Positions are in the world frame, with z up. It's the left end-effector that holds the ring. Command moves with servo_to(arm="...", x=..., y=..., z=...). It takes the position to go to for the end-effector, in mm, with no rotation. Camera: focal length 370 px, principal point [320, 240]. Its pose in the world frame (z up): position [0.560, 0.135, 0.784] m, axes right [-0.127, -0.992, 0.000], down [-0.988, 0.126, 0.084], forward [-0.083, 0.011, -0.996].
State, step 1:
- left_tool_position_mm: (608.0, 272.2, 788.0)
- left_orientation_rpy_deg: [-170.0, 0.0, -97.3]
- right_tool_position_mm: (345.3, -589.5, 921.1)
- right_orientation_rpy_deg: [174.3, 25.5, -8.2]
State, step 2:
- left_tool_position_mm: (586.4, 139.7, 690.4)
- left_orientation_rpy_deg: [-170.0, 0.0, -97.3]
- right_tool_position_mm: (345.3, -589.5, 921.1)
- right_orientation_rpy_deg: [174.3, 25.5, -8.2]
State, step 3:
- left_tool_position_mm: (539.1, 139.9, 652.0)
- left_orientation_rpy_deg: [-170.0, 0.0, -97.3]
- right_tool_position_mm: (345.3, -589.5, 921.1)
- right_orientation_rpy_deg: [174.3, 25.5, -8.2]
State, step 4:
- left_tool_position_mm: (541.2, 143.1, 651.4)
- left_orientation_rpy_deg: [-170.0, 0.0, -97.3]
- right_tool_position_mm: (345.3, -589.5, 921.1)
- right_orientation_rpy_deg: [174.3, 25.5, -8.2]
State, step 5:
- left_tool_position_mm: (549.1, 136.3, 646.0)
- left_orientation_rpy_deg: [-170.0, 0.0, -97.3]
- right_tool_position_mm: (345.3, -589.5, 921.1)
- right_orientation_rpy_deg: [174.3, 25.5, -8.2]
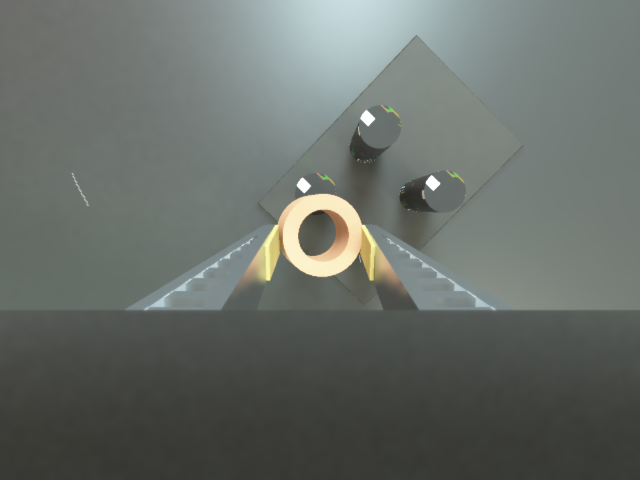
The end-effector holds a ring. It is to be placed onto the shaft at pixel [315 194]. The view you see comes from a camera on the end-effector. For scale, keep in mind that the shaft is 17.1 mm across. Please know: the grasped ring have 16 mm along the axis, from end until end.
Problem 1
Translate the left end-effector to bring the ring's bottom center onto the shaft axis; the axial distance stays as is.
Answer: servo_to(arm="left", x=564.3, y=133.4, z=646.0)

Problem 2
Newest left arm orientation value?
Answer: [-170.0, 0.0, -97.3]

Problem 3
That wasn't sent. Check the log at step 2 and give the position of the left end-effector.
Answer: (586.4, 139.7, 690.4)

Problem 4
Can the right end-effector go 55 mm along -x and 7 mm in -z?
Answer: servo_to(arm="right", x=290.3, y=-589.5, z=914.1)
